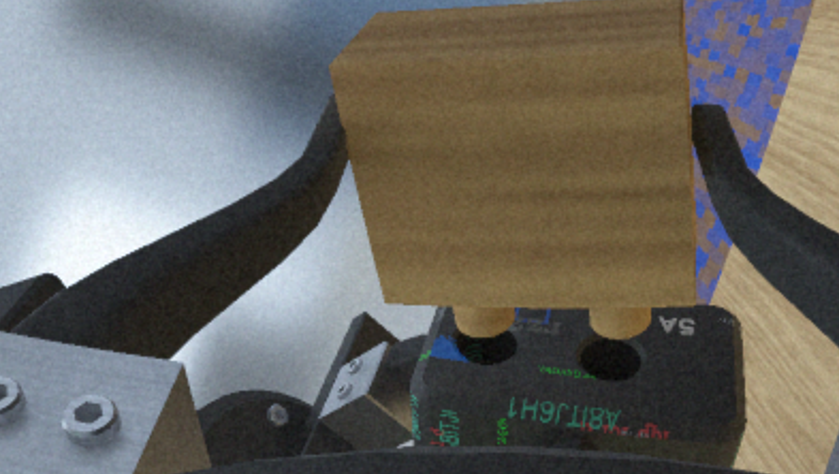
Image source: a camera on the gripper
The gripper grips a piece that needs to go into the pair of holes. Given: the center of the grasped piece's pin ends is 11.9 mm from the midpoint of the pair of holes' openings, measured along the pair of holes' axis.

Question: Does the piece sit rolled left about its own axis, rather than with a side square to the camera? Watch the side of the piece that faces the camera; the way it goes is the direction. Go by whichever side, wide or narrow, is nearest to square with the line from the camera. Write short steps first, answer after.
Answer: Across its tip, its midline runs from [458, 320] to [650, 321]
Square to the camera, that would run from [456, 334] to [649, 307]
So it's rolled about 13° left
Final answer: yes

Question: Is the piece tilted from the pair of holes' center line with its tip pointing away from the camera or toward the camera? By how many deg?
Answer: toward, 3°

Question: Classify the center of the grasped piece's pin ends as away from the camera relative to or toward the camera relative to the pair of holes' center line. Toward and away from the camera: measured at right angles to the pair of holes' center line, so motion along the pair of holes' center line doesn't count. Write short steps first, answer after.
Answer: Tip at [552, 322], pair of holes at [549, 348]
Gap along the axis ≈ 11.9 mm
Pushed straight in, it lands at [547, 378]
Its miss has a component of 29.3 px toward the camera
Scale that way ≈ 4.47 px/mm
Offset = 29.3 / 4.47 = 6.6 mm
Final answer: toward

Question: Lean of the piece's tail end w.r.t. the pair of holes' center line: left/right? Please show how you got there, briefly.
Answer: Tip at [552, 322]
30 mm back along its center line: [527, 142]
If it were straight, that would be at [567, 148]
The difference has a component of 41.2 px left
At about 7.85 px/mm, that's 41.2 / 7.85 = 5.2 mm
Its tail end leans asin(5.2 / 30) = 10° that way, so its tip points right
Final answer: left

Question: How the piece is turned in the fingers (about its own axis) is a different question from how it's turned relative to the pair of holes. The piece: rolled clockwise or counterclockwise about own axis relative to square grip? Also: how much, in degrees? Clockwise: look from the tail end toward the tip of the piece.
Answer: clockwise, 9°

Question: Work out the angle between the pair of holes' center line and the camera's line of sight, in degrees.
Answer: 46°

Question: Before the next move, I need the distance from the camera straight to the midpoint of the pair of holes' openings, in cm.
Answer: 14.7 cm
